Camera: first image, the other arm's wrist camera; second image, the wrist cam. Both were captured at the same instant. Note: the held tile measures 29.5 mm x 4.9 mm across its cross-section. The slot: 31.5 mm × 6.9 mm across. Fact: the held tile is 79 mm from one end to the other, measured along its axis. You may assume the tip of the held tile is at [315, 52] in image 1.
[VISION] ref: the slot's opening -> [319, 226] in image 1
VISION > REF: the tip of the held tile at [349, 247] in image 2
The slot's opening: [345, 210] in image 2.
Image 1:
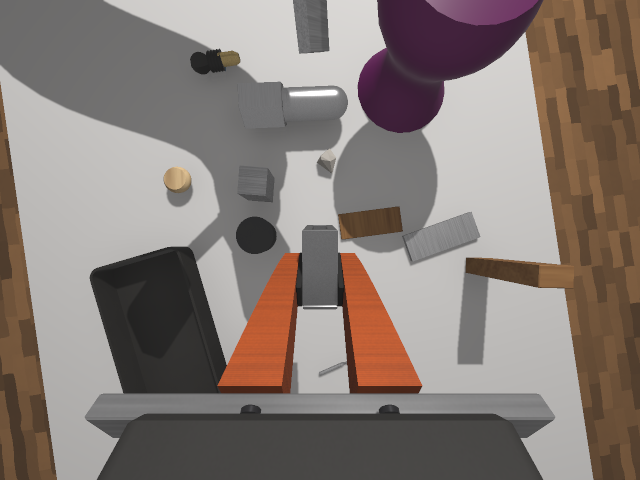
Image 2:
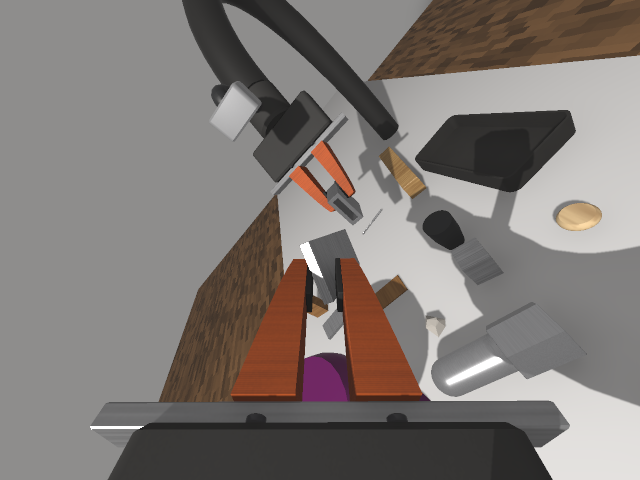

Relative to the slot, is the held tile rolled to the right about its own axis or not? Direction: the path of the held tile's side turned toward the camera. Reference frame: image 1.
no
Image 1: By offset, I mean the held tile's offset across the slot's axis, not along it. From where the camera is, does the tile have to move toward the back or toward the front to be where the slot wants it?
back
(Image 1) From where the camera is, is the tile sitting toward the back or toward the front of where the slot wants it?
front
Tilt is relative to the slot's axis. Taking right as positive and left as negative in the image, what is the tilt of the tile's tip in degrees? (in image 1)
6°
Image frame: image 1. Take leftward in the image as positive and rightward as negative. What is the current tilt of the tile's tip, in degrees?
-6°
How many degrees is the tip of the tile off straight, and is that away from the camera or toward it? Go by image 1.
31°, away from the camera
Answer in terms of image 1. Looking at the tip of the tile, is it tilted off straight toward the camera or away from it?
Away
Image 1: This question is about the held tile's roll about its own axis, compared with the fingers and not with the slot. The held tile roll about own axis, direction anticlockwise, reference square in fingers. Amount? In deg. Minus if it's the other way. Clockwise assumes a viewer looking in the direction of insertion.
+23
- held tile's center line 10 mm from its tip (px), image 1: [313, 21]
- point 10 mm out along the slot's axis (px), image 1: [319, 206]
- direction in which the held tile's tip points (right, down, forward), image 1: [0.09, 0.78, 0.61]
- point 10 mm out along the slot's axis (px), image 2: [346, 214]
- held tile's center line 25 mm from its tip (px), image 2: [342, 253]
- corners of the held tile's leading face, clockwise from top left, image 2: [339, 231], [345, 228], [360, 264], [354, 266]
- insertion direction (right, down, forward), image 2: [0.01, -0.55, 0.83]
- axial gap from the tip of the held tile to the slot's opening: 76 mm
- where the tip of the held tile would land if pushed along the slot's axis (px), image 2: [342, 205]
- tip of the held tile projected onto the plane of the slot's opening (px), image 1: [316, 227]
